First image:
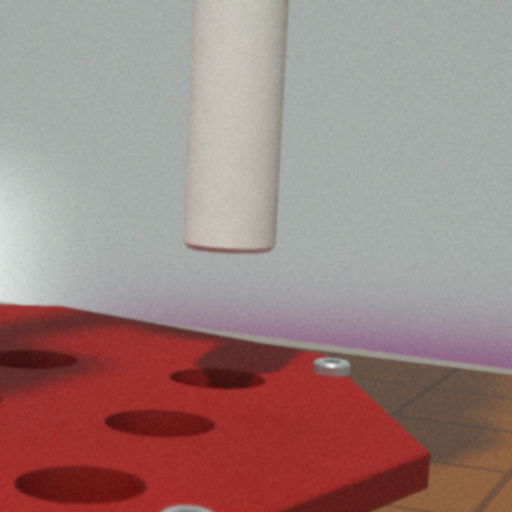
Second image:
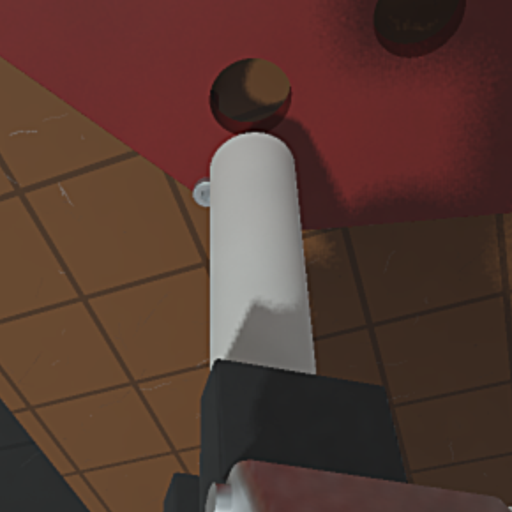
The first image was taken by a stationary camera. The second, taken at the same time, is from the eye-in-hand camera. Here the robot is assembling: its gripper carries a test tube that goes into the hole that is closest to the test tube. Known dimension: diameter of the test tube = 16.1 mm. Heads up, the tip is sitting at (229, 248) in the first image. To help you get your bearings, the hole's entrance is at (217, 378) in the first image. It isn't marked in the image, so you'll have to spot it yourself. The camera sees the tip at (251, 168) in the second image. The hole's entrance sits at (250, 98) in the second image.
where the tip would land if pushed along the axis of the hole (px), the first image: (222, 377)
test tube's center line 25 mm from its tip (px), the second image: (256, 252)
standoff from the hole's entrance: 22.9 mm
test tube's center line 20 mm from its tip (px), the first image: (234, 132)
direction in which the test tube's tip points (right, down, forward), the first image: [-0.05, 0.98, 0.17]
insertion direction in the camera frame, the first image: [-0.05, 0.98, 0.18]
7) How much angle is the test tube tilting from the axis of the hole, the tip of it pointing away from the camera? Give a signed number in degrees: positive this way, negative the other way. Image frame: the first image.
-1
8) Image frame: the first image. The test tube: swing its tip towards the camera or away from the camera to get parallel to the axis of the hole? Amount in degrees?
1° away
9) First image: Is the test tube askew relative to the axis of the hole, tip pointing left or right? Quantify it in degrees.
0°
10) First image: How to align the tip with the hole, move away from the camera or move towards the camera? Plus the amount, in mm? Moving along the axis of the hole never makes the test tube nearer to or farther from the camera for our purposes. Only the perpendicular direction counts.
0.7 mm towards
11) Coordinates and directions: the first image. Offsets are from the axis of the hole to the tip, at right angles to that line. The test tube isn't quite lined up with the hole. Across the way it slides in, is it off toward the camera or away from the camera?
away
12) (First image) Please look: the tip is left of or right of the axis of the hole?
right
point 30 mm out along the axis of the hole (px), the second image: (254, 185)
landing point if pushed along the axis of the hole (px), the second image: (249, 103)
